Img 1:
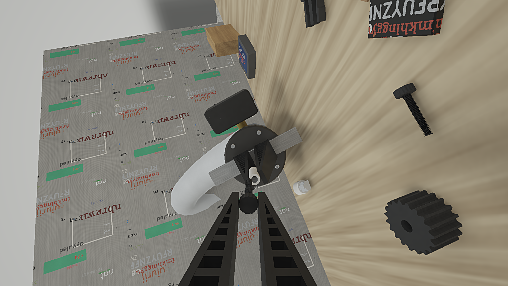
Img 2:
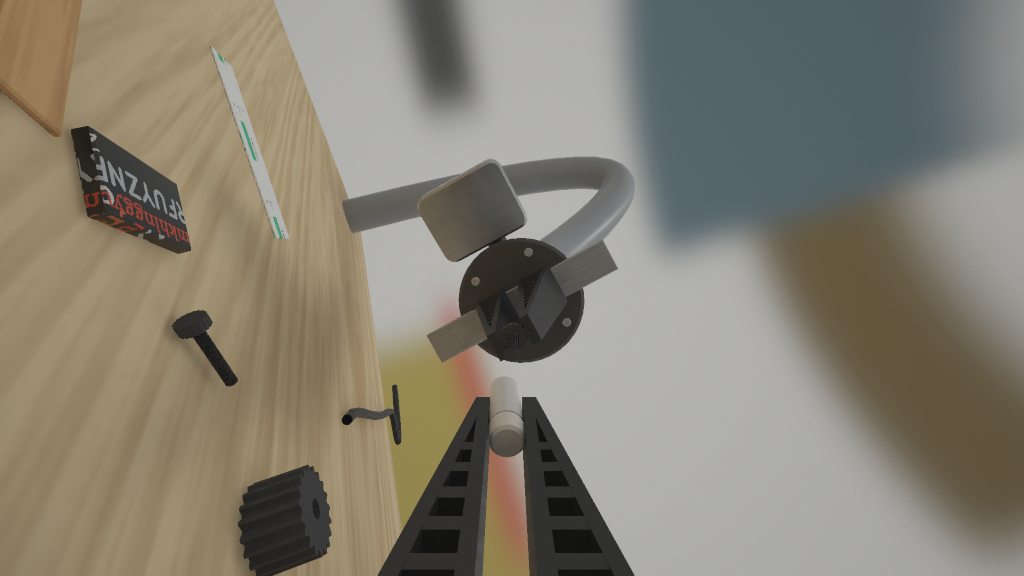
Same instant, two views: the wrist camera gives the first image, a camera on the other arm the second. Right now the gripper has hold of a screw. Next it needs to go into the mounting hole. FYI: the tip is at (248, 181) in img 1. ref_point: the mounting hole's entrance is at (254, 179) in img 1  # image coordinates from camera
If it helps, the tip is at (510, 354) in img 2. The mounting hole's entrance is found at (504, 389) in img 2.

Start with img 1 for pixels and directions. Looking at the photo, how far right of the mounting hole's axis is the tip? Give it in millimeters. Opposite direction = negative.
-3.9

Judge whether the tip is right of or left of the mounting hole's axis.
Left

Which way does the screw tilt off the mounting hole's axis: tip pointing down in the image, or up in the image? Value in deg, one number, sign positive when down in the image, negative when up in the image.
-9.6

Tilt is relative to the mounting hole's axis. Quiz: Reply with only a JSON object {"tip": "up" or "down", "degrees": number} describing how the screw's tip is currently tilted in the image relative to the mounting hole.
{"tip": "up", "degrees": 9.6}

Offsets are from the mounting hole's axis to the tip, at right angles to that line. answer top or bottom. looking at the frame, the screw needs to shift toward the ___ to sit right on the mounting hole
bottom

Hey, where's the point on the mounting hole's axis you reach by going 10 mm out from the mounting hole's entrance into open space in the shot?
(255, 183)

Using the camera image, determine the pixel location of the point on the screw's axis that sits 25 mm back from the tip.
(248, 202)

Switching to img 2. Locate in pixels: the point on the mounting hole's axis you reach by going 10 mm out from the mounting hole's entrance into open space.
(503, 373)

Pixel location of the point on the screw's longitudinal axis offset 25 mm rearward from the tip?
(514, 336)

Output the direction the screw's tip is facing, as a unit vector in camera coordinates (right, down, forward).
[-0.06, 0.08, -0.99]

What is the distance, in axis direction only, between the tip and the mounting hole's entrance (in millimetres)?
13.9 mm

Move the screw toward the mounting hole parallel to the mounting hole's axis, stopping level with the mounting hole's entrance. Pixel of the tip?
(512, 374)

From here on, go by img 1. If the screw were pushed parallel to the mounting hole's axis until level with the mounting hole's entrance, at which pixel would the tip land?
(248, 175)
